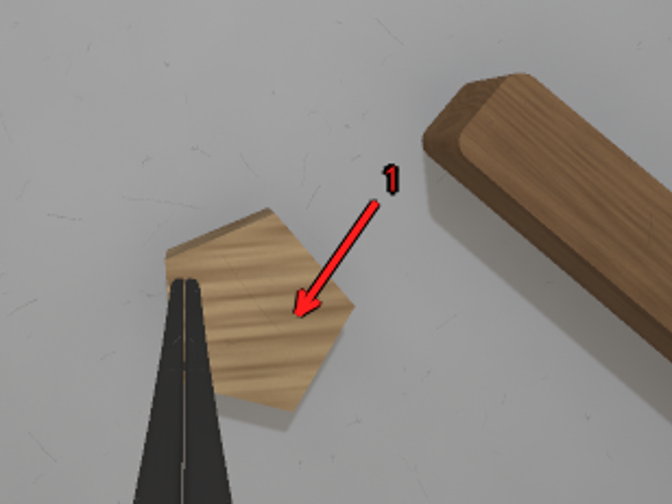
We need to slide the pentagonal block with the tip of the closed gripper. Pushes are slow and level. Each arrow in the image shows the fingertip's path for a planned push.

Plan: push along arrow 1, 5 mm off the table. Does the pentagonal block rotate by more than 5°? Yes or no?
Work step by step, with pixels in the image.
The push goes from (374, 204) to (299, 312).
In the image, it goes mostly down.
The center of mass is at (249, 306).
The push's line passes right of the center of mass.
Pushing down, right of the center of mass, turns it clockwise.
Answer: Yes
